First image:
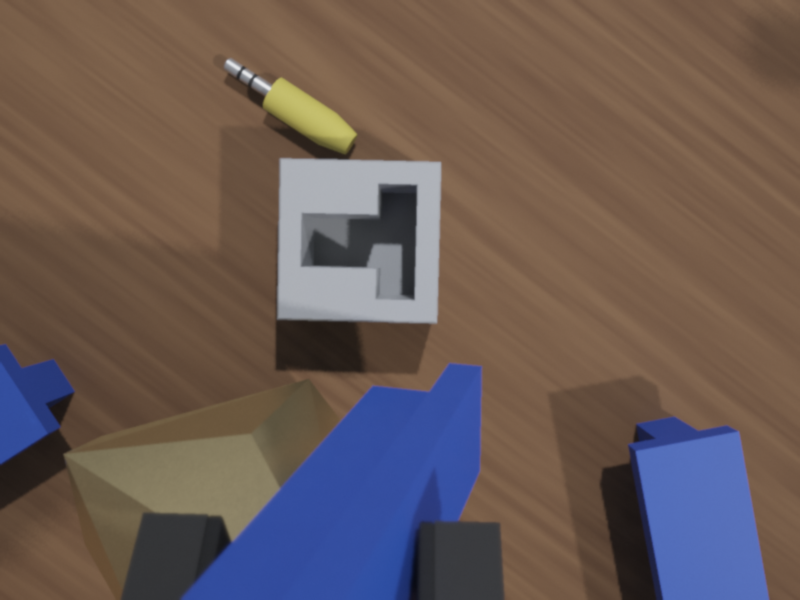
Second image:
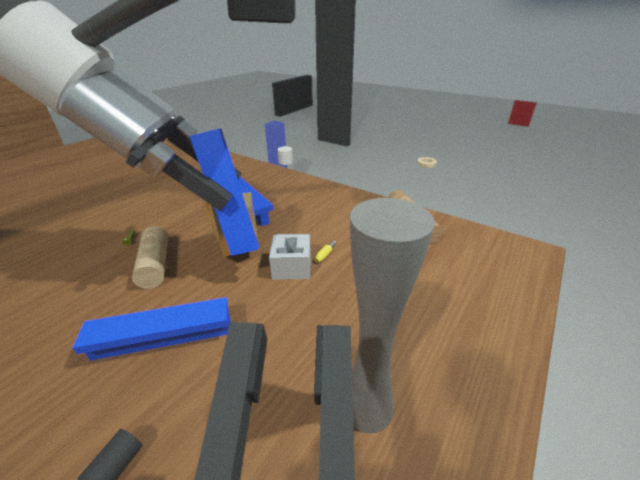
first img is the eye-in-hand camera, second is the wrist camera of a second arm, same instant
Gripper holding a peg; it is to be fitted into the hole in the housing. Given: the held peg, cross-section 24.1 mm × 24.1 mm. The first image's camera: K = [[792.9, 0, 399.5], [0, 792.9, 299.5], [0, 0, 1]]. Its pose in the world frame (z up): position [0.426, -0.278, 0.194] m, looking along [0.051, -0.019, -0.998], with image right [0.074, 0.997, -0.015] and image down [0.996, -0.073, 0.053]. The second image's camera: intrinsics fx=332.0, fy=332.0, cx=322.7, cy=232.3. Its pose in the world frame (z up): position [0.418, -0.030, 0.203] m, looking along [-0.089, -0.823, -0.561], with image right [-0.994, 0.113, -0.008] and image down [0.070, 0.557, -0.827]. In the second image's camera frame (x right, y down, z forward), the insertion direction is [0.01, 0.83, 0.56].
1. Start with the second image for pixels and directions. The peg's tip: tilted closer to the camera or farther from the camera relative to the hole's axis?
closer
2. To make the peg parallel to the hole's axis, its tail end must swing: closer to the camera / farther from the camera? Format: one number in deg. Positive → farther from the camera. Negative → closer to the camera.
-18
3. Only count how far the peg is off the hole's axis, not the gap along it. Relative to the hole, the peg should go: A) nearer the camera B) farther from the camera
B
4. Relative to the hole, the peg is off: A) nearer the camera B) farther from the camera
A
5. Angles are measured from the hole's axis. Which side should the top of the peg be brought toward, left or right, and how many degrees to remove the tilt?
Right, 10°
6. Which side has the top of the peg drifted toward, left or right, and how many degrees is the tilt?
Left, 10°
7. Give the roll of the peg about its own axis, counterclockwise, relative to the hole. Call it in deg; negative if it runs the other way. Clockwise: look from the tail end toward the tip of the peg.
0
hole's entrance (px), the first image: (358, 241)
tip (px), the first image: (426, 413)
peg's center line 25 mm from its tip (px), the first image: (390, 466)
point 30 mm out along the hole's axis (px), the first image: (347, 237)
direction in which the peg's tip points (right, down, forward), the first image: [0.29, -0.26, 0.92]
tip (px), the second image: (247, 247)
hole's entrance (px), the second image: (290, 245)
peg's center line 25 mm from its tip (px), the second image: (239, 221)
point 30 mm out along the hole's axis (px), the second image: (288, 218)
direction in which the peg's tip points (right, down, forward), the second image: [0.23, 0.93, 0.30]
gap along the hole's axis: 9.5 mm
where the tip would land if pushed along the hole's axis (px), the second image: (249, 255)
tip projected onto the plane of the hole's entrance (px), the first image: (425, 405)
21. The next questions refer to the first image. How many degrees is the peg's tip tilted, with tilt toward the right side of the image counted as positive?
16°
